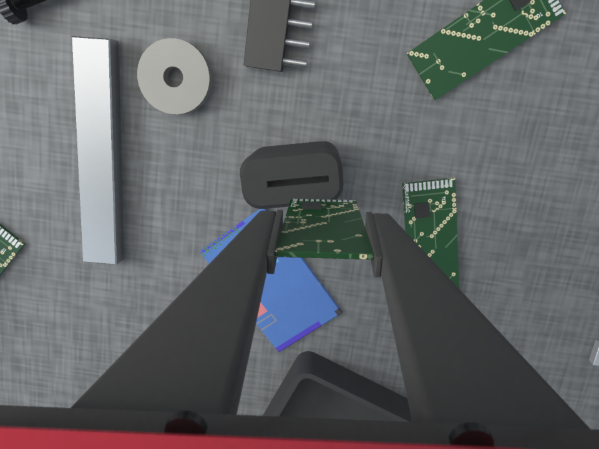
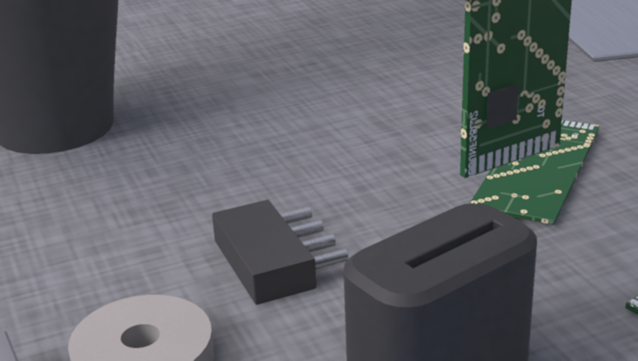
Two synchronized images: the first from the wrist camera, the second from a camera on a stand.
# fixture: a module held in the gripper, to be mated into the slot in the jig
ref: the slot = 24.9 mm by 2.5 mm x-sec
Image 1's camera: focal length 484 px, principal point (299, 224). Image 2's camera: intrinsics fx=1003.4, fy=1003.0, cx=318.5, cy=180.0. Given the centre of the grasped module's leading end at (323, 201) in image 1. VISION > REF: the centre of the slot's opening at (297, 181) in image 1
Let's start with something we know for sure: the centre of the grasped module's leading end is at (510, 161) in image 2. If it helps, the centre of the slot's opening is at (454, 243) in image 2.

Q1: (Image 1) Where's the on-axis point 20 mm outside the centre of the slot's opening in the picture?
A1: (295, 191)

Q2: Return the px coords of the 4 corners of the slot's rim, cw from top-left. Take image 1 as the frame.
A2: (267, 181), (328, 175), (329, 181), (267, 187)

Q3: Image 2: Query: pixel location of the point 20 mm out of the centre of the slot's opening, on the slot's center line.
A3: (457, 156)

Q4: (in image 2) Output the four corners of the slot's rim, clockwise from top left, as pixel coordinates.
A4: (405, 262), (493, 220), (501, 224), (413, 267)

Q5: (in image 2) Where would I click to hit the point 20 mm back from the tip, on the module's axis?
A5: (516, 67)

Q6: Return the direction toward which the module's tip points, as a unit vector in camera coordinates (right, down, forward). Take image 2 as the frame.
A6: [0.04, 0.88, 0.48]

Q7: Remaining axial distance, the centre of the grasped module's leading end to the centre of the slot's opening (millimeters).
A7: 17.8 mm

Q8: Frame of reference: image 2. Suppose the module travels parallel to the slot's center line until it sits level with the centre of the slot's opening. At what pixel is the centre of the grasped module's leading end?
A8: (506, 236)

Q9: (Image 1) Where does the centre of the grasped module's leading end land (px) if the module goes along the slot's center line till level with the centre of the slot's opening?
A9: (323, 192)

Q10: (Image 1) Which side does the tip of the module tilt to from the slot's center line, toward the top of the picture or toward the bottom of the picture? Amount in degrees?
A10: 0 degrees

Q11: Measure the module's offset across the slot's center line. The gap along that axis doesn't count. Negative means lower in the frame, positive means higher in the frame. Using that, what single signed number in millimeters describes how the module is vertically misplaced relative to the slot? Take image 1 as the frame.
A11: -4.2 mm

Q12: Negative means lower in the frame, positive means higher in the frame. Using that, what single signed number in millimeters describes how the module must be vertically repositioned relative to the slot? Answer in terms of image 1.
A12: +4.2 mm

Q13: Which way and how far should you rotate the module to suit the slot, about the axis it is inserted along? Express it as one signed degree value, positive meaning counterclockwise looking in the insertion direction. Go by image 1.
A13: +7°

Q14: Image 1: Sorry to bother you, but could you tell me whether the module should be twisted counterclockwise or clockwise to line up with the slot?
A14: Counterclockwise
